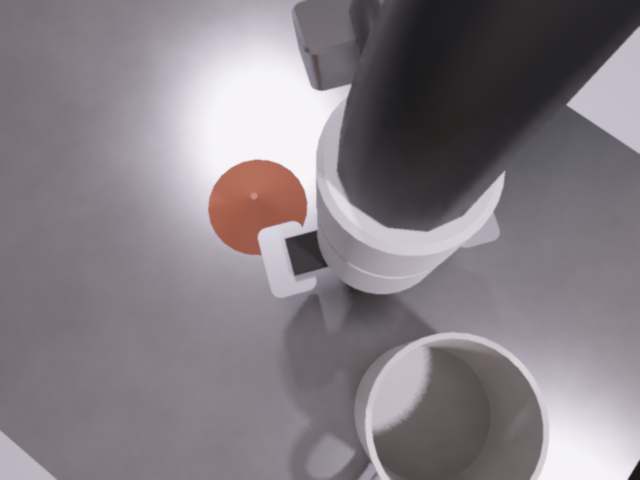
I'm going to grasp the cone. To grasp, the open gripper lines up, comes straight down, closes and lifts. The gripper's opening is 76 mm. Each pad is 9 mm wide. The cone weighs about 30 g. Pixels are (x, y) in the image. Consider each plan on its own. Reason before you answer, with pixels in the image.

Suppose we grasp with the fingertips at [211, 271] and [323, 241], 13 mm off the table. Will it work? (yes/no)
Way in: clear.
Between the pads: nothing. They close 13 mm short of it.
Answer: no

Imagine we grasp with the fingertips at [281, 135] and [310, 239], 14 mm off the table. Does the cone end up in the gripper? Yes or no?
Way in: clear.
Between the pads: nothing. They close 6 mm short of it.
Answer: No
